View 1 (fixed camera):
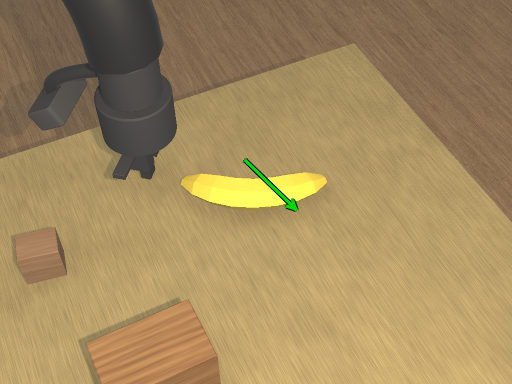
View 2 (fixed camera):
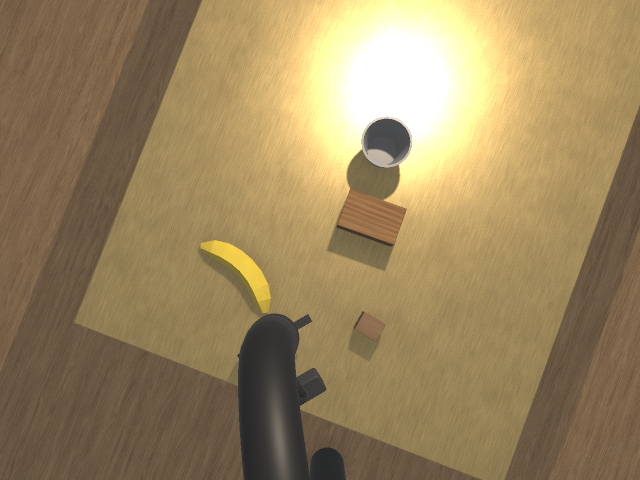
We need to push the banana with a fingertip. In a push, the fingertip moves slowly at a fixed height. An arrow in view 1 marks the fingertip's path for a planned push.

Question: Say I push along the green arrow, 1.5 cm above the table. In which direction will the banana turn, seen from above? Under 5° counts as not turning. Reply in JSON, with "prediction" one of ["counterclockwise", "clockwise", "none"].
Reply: {"prediction": "clockwise"}
